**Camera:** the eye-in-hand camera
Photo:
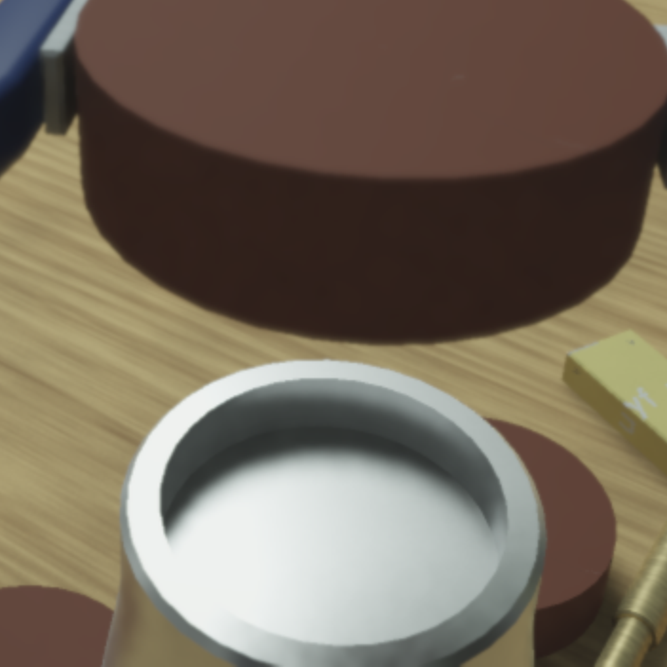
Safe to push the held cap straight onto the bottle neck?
Yes. It's lined up and straight, so guide it straight on.
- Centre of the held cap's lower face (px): [359, 170]
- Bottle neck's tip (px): [332, 494]
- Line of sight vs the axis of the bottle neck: 44°
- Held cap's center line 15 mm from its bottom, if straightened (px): [369, 36]
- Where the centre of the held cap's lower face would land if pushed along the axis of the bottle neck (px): [332, 492]
